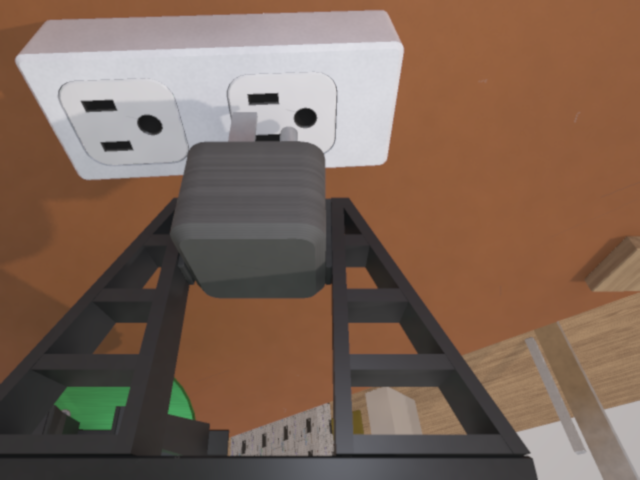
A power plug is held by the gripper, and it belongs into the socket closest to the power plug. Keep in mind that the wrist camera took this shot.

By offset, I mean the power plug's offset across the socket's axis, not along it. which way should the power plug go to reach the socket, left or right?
right
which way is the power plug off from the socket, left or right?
left
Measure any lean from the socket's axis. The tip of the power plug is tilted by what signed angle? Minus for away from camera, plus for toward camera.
+9°
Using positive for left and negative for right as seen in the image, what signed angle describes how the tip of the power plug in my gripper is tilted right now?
-4°
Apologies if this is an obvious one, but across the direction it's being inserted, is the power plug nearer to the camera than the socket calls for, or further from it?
further
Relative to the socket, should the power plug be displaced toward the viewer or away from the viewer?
Toward the viewer
